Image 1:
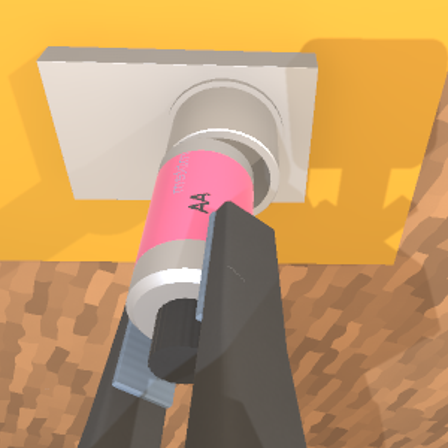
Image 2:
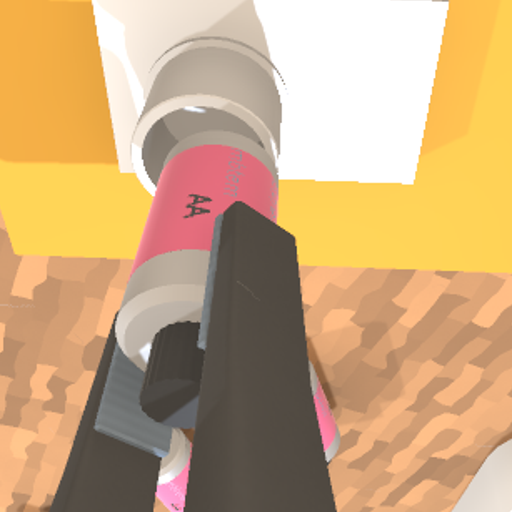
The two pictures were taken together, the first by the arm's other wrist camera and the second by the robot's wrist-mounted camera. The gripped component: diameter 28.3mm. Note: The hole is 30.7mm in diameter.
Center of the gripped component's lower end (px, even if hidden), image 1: (206, 174)
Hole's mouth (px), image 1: (221, 180)
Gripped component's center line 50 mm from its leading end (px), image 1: (190, 305)
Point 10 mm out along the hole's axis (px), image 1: (219, 200)
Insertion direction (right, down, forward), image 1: [-0.02, -0.65, 0.76]
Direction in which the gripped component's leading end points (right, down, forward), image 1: [-0.02, -0.65, 0.76]
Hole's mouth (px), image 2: (204, 161)
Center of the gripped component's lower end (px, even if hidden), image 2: (221, 175)
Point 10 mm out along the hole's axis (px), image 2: (199, 185)
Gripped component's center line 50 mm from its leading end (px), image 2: (194, 331)
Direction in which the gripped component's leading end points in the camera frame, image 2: [0.02, -0.62, 0.78]
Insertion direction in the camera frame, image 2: [0.02, -0.62, 0.78]
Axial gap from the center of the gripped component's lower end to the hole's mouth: 1 mm
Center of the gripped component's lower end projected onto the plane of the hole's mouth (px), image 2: (222, 172)
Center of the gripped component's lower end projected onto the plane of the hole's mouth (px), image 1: (207, 172)
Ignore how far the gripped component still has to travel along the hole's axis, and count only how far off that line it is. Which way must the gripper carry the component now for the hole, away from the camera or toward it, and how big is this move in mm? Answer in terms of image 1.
Away from the camera, 3 mm.
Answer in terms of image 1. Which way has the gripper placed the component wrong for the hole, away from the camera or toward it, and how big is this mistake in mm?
Toward the camera, 3 mm.
